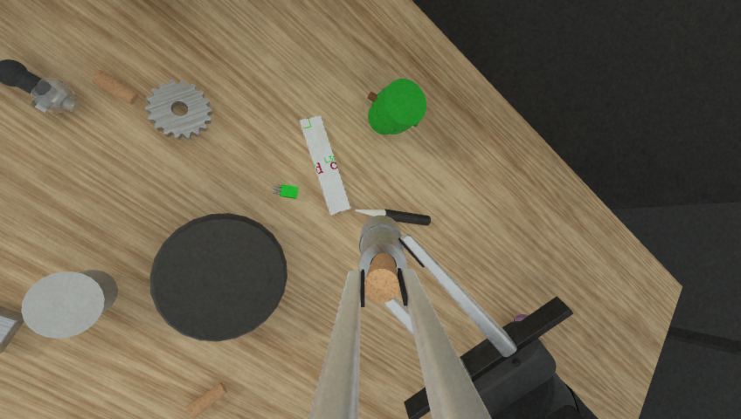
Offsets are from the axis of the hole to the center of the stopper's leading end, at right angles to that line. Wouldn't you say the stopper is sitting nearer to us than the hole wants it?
Yes
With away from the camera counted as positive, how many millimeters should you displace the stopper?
3.6 mm
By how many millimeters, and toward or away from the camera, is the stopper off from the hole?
3.6 mm toward the camera.
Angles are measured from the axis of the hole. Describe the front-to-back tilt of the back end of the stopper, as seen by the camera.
Leaning toward the camera
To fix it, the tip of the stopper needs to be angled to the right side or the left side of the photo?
It needs to be angled to the left side.
